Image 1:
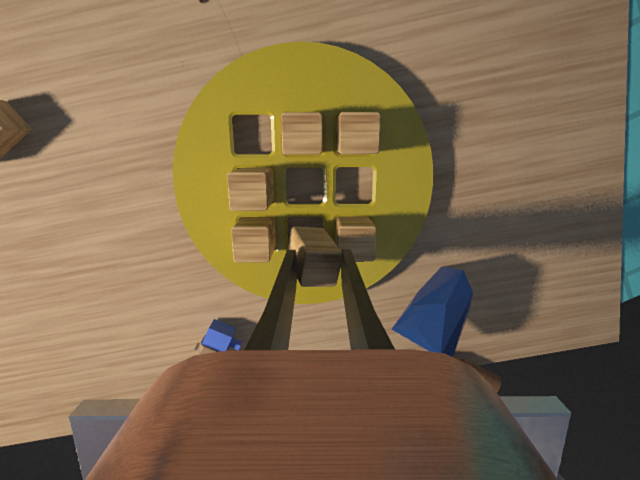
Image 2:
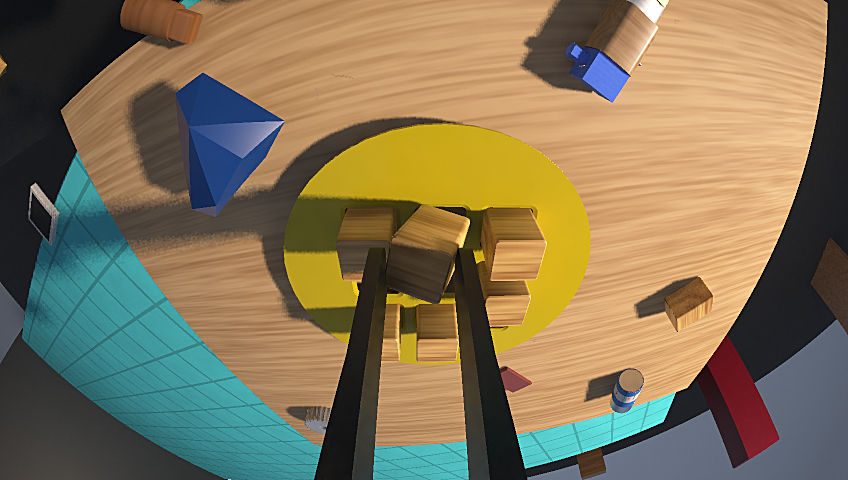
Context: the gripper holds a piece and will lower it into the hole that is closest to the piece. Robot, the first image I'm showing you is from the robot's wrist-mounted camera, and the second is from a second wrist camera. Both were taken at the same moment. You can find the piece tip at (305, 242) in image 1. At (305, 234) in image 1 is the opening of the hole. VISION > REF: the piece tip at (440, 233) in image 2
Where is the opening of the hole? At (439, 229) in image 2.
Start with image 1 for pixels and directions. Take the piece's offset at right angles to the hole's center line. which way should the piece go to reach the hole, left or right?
left

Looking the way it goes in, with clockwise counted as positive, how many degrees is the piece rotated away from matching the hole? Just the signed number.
+10

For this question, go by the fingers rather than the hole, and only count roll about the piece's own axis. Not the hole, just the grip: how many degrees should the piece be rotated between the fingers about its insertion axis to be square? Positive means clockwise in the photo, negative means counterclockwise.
-12°

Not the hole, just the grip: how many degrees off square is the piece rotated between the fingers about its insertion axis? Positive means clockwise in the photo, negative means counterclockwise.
12°

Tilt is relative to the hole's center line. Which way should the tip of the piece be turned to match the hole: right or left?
Right

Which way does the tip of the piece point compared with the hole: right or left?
Left

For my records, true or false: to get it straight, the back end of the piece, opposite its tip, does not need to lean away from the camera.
True

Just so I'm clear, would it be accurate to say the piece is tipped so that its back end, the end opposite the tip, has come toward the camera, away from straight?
No

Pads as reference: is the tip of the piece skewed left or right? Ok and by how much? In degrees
left, 17 deg

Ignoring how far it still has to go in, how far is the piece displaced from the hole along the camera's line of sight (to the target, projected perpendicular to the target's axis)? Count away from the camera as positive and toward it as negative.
+3 mm
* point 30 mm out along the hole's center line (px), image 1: (303, 248)
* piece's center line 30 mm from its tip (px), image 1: (320, 267)
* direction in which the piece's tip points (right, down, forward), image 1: [-0.30, -0.43, 0.85]
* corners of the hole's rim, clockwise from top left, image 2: (414, 207), (467, 208), (463, 249), (414, 249)
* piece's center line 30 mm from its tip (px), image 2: (418, 267)
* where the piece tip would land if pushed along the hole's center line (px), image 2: (439, 223)
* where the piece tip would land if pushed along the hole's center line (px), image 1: (305, 239)
